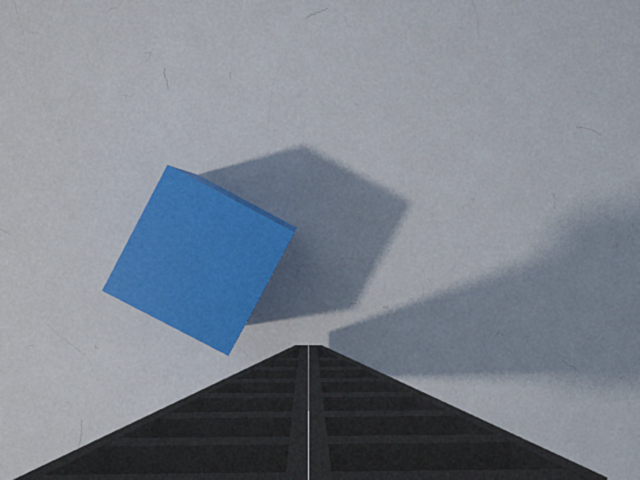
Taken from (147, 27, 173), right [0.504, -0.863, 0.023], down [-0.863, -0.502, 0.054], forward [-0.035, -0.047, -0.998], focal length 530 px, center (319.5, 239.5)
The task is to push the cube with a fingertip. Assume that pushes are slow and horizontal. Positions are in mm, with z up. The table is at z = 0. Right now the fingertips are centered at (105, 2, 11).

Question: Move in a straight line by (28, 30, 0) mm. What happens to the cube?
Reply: It slides, and turns counterclockwise by about 30° (seen from above).

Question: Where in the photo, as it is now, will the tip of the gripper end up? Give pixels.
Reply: (267, 241)

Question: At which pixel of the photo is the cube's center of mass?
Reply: (211, 255)

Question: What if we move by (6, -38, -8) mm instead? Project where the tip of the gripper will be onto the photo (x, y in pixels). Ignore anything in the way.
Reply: (417, 401)
